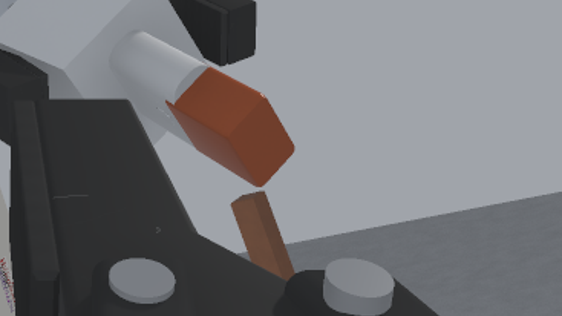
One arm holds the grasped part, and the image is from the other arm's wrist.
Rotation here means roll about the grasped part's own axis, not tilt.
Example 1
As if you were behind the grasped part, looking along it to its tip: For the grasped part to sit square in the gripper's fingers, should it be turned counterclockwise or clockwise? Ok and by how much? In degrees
Counterclockwise, 30.6 degrees
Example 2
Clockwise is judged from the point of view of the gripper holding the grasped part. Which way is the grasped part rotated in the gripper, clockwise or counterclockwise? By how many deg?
Clockwise, 30.6 degrees
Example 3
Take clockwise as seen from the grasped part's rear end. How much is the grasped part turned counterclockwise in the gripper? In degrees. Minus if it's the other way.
-30.6
